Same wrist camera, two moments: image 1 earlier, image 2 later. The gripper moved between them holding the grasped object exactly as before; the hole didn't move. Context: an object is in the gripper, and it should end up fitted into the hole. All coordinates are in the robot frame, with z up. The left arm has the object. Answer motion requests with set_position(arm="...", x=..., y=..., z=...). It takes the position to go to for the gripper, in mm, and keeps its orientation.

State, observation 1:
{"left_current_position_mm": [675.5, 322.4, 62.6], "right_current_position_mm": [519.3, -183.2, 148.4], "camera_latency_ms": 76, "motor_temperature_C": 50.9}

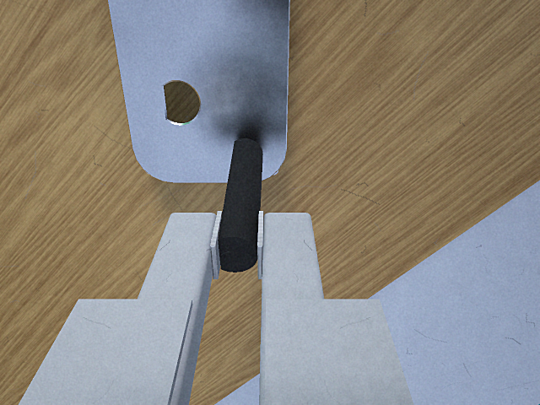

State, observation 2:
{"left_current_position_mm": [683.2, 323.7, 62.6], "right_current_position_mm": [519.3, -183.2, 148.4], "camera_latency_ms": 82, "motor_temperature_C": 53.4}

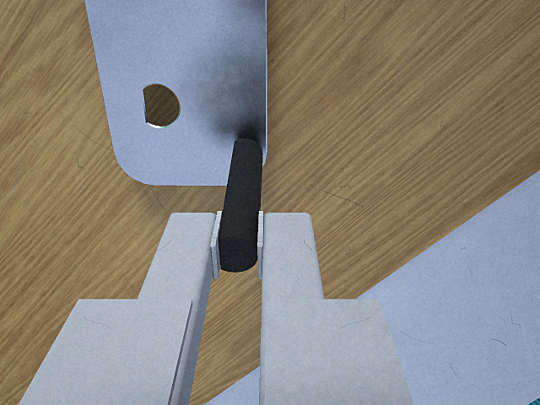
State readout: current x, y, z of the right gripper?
[519.3, -183.2, 148.4]
